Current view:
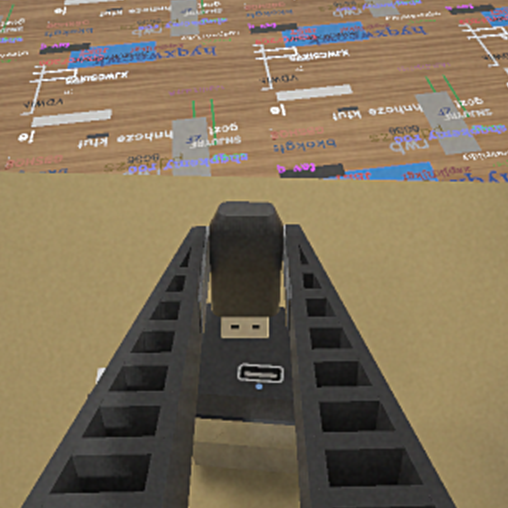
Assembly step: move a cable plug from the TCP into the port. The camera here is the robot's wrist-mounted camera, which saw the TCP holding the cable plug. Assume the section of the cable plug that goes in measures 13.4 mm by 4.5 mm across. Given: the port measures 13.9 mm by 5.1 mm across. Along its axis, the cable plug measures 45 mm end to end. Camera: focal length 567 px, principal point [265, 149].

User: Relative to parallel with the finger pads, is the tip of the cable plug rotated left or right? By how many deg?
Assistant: 2 degrees left
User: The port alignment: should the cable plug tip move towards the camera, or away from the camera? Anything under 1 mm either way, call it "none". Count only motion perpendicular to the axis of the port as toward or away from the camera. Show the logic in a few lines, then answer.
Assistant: Tip at [245, 332], port at [260, 373]
Gap along the axis ≈ 32.0 mm
Pushed straight in, it lands at [248, 400]
Its miss has a component of 26.9 px towards the camera
Scale that way ≈ 2.68 px/mm
Offset = 26.9 / 2.68 = 10.0 mm
So: away
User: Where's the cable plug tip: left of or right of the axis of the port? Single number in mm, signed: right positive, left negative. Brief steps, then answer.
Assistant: Tip at [245, 332], port at [260, 373]
Gap along the axis ≈ 32.0 mm
Pushed straight in, it lands at [248, 400]
Its miss has a component of 13.1 px left
Scale that way ≈ 3.05 px/mm
Offset = 13.1 / 3.05 = 4.3 mm
So: -4.3
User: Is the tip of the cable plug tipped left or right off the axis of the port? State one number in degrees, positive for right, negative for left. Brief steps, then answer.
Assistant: Tip at [245, 332]
30 mm back along its center line: [246, 253]
If it were straight, that would be at [241, 254]
The difference has a component of 4.4 px right
At about 3.8 px/mm, that's 4.4 / 3.8 = 1.2 mm
Its back end leans asin(1.2 / 30) = 2° that way, so its tip points left
So: -2
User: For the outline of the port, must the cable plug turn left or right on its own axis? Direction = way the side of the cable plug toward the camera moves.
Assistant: left
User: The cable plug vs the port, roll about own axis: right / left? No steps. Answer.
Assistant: right
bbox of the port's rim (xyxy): [239, 365, 281, 381]
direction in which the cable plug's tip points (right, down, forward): [-0.02, 0.86, 0.51]
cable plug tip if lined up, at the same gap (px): [258, 305]
